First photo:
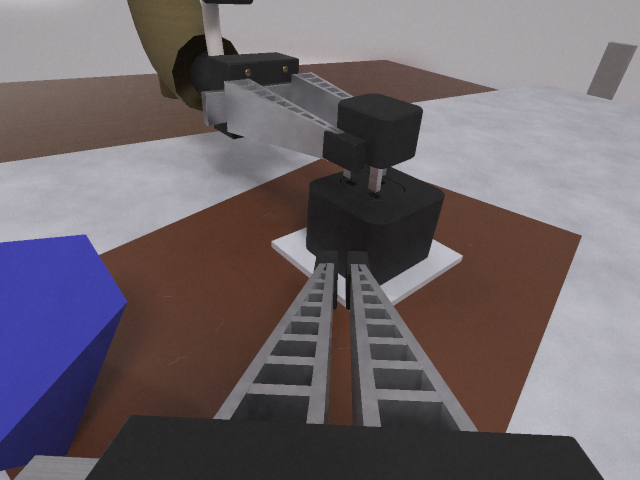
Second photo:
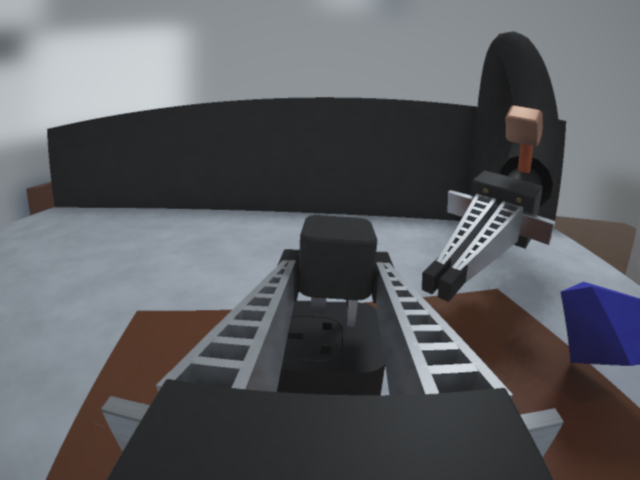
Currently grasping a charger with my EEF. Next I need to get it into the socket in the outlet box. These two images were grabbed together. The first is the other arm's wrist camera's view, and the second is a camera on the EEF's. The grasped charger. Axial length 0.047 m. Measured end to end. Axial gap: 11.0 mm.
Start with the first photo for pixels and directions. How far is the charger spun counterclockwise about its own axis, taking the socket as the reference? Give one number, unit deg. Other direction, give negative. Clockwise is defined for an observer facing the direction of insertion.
0
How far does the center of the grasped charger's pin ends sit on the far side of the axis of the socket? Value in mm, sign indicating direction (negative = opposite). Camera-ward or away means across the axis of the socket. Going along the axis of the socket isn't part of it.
-14.5
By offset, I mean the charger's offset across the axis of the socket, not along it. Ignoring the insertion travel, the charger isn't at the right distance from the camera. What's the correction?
Move it farther from the camera.
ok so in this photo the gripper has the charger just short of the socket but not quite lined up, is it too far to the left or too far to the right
too far to the left
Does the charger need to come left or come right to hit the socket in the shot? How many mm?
Right, 1.2 mm
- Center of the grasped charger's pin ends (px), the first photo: (371, 179)
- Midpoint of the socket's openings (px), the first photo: (372, 185)
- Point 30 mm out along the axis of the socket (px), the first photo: (378, 143)
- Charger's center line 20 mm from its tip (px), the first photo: (374, 149)
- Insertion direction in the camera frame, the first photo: [-0.07, 0.83, 0.56]
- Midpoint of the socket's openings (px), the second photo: (308, 336)
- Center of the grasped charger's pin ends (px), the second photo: (332, 311)
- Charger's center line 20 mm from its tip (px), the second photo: (334, 278)
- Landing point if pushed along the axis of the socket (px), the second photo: (331, 328)
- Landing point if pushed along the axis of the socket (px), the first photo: (369, 194)
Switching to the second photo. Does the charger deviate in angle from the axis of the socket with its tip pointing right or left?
Left
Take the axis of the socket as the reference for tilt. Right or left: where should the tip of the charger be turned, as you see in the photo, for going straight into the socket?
right
